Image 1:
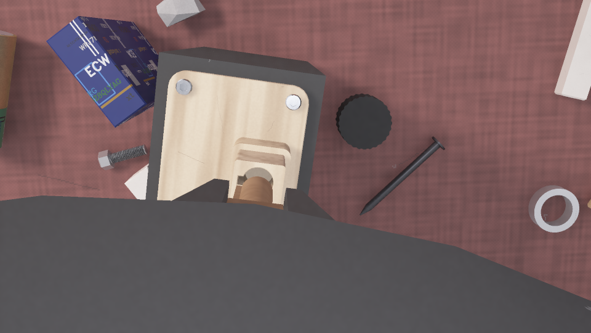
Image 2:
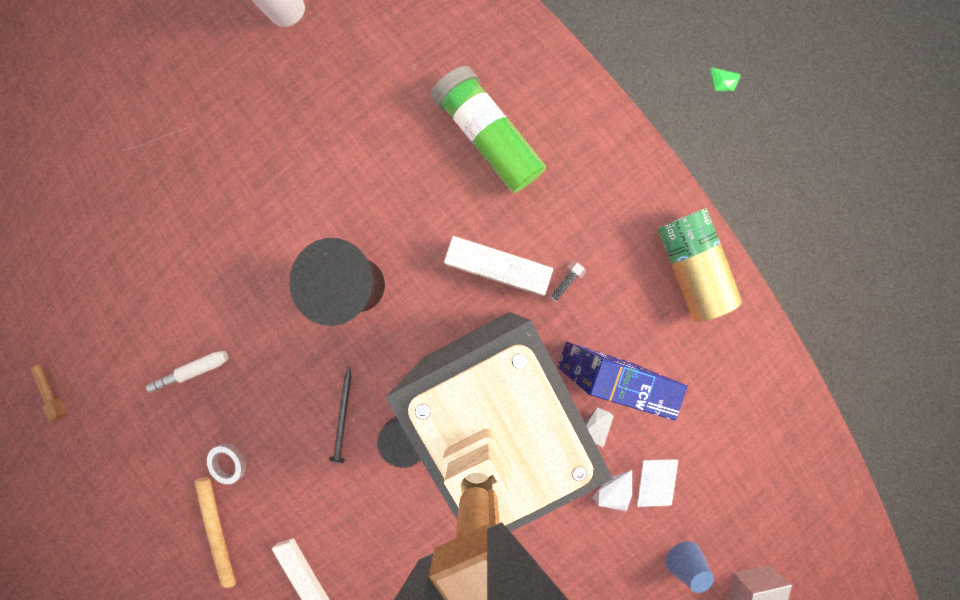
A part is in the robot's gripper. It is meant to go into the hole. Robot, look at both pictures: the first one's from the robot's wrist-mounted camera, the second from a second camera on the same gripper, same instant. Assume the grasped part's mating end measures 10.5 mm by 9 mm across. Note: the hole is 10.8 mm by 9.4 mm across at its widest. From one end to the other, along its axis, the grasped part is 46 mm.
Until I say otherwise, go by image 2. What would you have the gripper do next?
It's lined up and straight, so slide it straight in.
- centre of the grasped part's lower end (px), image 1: [256, 191]
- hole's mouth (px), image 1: [257, 182]
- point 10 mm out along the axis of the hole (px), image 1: [256, 191]
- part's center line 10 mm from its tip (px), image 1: [255, 201]
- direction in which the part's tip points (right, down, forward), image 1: [-0.03, -0.21, 0.98]
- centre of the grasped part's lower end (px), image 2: [476, 502]
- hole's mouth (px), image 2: [476, 487]
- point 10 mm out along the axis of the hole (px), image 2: [476, 500]
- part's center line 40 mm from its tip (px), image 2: [474, 576]
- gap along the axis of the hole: 11 mm
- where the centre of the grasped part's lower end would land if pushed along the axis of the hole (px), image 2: [476, 488]
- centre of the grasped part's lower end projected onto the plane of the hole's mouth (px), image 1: [258, 182]
